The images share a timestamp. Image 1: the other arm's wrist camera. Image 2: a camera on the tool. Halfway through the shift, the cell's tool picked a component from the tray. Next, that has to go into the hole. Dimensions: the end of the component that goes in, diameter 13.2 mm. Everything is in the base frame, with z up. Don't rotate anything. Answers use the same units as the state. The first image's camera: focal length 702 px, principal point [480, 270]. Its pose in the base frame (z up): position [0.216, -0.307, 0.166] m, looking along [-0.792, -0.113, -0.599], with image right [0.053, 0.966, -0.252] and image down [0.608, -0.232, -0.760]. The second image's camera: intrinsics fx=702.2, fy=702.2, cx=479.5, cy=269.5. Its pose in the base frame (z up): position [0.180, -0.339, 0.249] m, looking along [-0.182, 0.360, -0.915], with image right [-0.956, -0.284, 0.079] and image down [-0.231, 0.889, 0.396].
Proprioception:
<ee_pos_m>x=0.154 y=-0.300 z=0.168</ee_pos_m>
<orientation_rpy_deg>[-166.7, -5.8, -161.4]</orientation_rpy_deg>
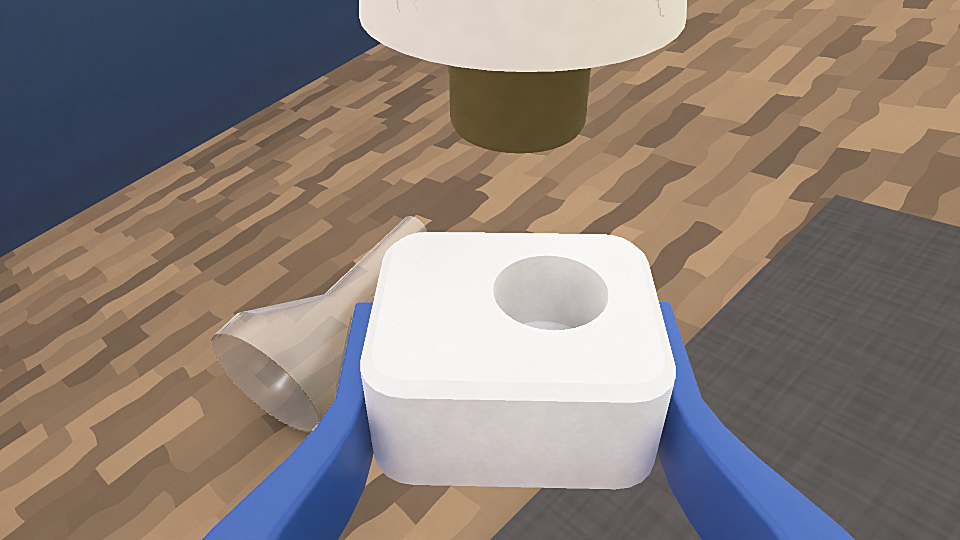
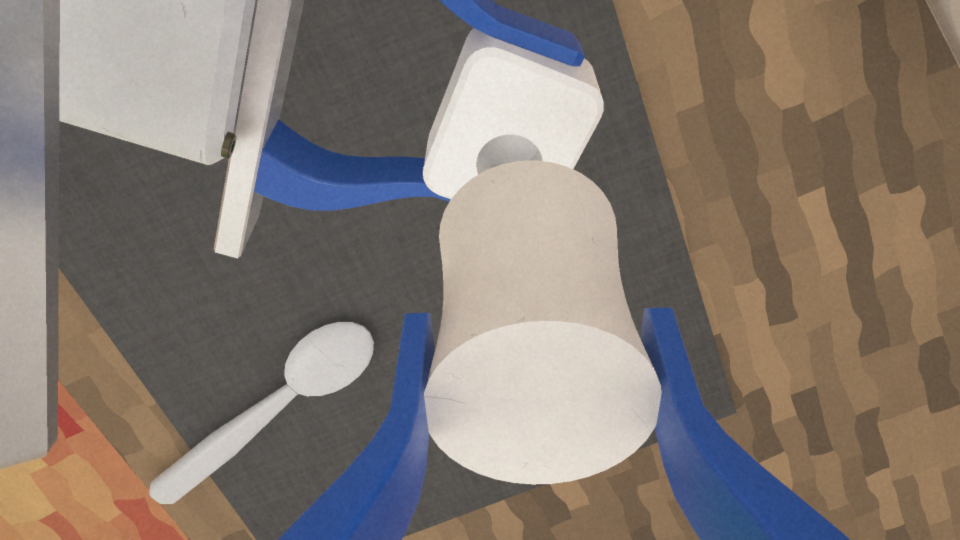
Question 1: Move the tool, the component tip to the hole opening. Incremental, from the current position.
x=0.000 y=-0.001 z=-0.022
